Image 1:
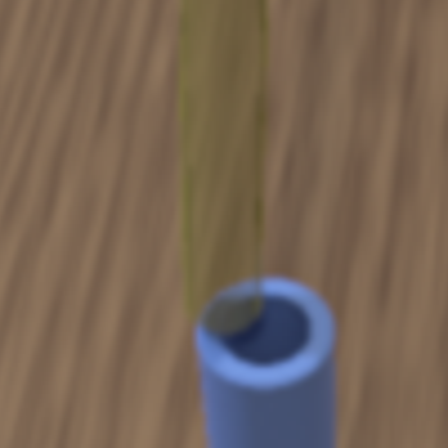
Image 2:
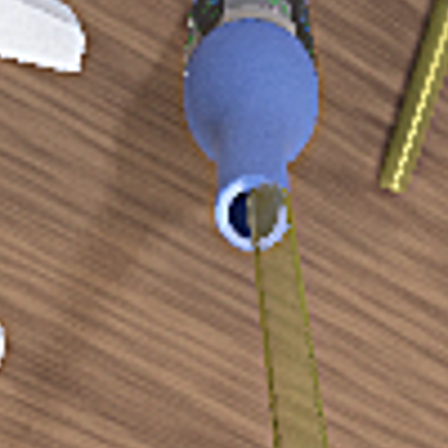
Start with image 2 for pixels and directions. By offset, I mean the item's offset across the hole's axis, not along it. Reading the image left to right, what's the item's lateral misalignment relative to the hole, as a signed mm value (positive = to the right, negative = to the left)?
+2.9 mm
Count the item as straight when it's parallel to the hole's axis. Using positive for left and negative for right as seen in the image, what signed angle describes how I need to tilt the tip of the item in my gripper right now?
-3°
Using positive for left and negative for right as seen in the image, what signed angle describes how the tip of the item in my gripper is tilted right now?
3°
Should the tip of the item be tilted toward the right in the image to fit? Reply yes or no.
yes
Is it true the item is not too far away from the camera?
Yes
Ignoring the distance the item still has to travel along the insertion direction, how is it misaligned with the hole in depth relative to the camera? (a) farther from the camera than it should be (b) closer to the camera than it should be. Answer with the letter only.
b
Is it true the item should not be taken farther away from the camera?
No
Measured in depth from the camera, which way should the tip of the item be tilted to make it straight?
Away from the camera
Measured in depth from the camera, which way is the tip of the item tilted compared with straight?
Toward the camera
